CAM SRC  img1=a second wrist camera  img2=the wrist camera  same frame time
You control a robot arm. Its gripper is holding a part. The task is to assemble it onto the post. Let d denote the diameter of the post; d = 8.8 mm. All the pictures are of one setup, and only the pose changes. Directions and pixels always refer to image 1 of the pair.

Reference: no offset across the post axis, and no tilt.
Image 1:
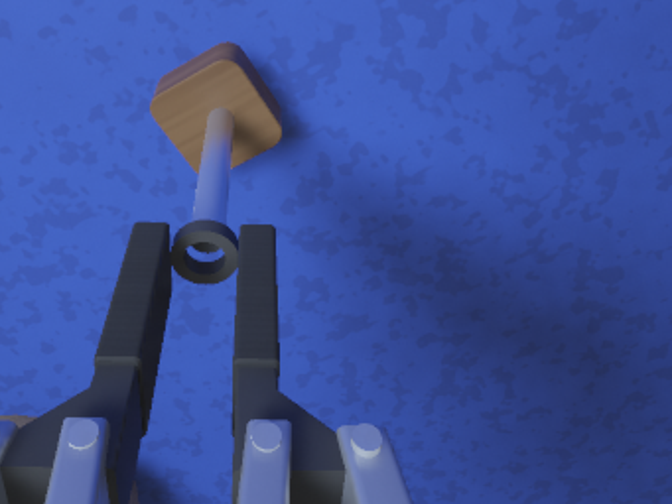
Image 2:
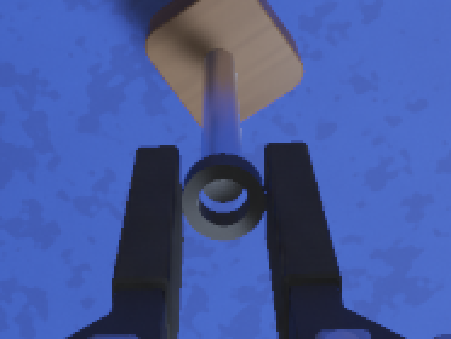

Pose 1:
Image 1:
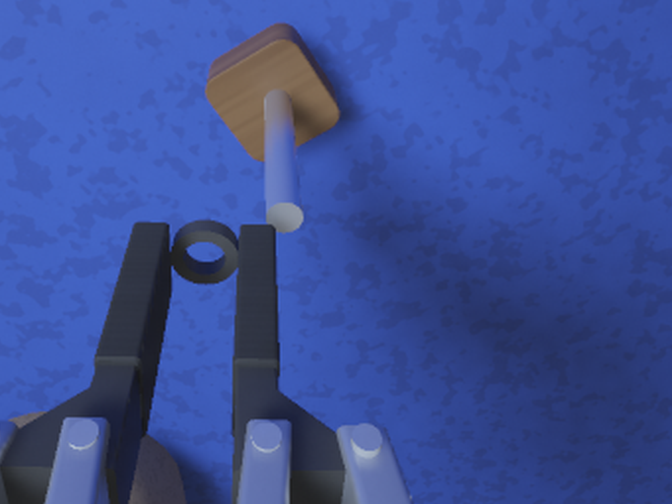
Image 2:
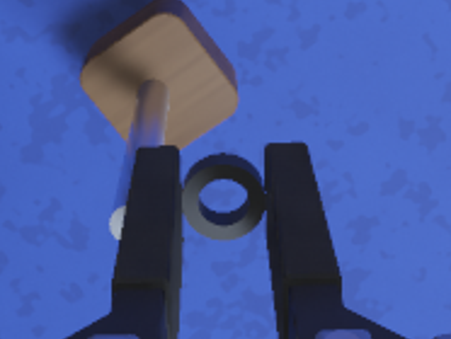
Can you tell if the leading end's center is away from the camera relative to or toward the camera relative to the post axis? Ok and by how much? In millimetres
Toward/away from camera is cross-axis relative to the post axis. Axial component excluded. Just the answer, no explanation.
Away, 8.0 mm

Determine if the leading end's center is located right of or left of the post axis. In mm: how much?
Left, 18.3 mm

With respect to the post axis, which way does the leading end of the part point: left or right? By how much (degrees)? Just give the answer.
0°

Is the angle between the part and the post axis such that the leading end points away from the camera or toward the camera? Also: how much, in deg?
0°

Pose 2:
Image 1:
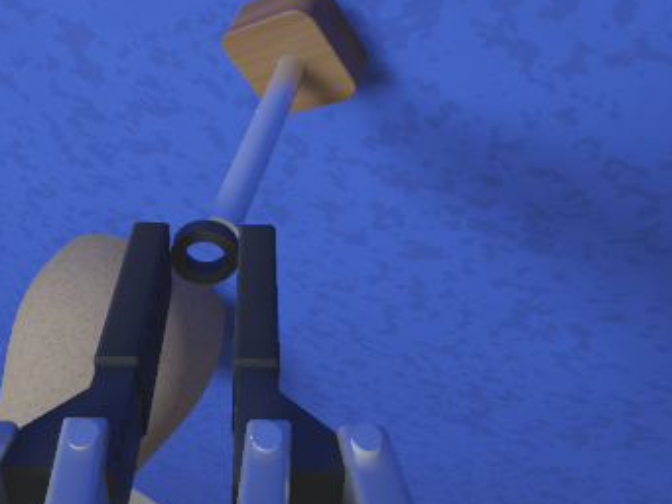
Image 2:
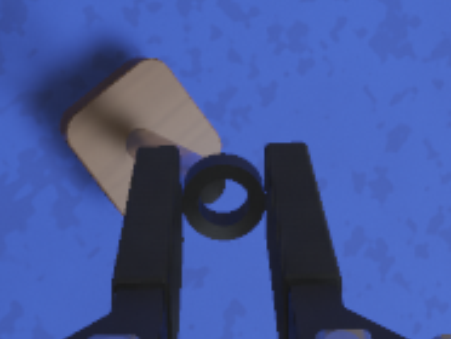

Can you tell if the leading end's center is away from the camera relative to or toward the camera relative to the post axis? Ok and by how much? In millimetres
Toward, 0.1 mm

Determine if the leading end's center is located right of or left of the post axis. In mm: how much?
Left, 1.9 mm

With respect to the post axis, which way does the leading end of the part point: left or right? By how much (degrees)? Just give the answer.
Left, 11°

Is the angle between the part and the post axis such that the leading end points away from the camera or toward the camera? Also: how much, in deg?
Away, 24°

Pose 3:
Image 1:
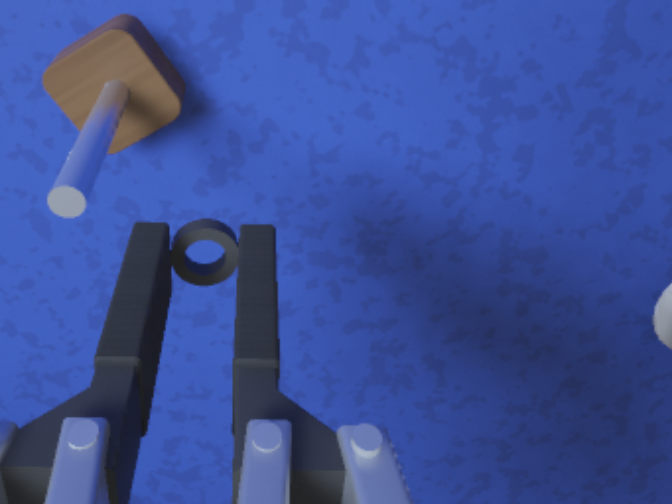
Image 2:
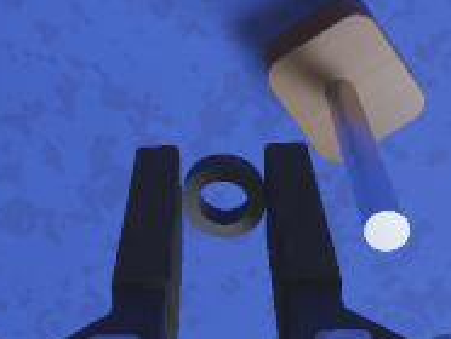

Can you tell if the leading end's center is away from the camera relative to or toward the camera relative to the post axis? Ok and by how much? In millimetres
Away, 2.4 mm

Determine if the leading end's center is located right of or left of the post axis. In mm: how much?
Right, 33.8 mm

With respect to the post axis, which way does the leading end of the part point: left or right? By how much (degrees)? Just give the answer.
Left, 3°

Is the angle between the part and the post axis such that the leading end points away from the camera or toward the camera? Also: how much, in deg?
Away, 5°
